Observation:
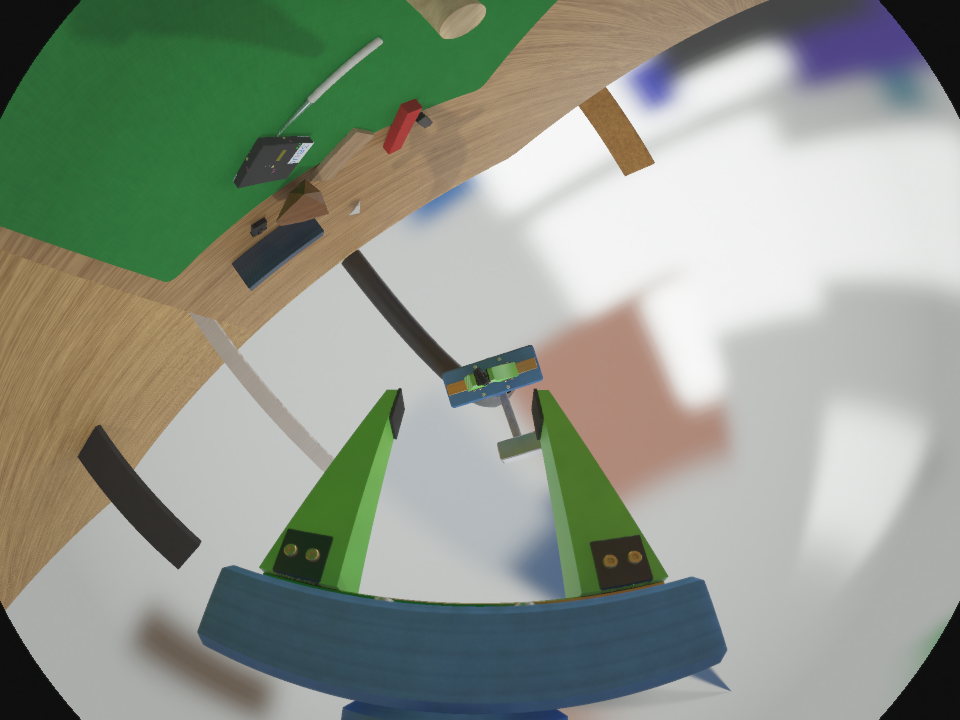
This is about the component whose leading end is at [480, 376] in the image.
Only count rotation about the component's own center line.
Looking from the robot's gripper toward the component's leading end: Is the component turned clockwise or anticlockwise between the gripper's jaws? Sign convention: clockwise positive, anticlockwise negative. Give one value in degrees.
18
